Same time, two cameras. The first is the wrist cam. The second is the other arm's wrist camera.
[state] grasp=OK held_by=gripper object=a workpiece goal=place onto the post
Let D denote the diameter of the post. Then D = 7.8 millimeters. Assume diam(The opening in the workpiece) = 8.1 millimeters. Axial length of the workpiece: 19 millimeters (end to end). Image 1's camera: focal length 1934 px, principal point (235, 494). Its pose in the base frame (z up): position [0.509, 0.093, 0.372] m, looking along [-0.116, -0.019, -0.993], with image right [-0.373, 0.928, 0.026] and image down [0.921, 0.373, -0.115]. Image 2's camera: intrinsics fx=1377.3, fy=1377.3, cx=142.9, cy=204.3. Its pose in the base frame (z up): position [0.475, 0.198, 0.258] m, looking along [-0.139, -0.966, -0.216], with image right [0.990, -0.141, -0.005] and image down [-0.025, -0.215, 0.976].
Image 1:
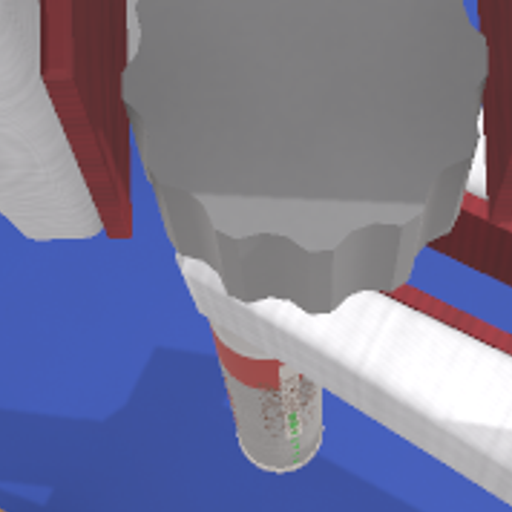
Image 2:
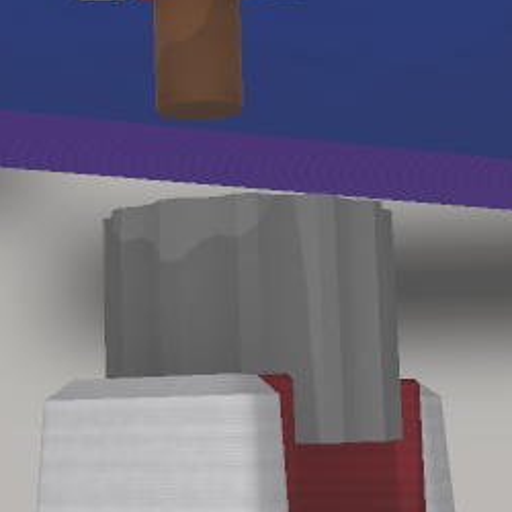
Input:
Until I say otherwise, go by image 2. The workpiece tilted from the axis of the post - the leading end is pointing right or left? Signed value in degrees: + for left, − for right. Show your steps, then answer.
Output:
Leading end at (246, 216)
10 mm back along its center line: (250, 336)
If it were straight, that would be at (250, 336)
The difference has a component of 0.0 px right
At about 12.23 px/mm, that's 0.0 / 12.23 = 0.0 mm
Its rear end leans asin(0.0 / 10) = 0° that way
Final answer: 0

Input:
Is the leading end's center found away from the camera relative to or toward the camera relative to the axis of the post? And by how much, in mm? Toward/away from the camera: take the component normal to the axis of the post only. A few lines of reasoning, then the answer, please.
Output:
Image 2: leading end at (246, 216), post at (199, 110)
Image 1: leading end at (307, 156), post at (242, 115)
Let g be the gap along the axis, d the offset away from image 2's camera, and s the offset to the right in image 2
s ≈ 3.7 mm
In image 2 it looks 8.9 mm out along the axis: 0.98 g + 0.22 d = 8.9
In image 1 it looks 4.4 mm across the axis (right is positive): -0.84 d - 0.54 s = 4.4
Solving: g = 10.8 mm, d = -7.6 mm
Final answer: Toward, 7.6 mm

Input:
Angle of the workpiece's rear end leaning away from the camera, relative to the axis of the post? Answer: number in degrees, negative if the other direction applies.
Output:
0
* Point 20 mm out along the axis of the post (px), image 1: (231, 23)
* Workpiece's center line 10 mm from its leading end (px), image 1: (306, 112)
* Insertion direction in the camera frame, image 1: [0.04, 0.12, 0.99]
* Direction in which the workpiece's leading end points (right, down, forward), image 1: [0.04, 0.12, 0.99]
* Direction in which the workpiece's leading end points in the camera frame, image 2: [-0.02, -0.99, 0.16]
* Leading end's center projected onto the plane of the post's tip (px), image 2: (241, 89)
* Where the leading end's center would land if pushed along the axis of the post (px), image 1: (308, 196)
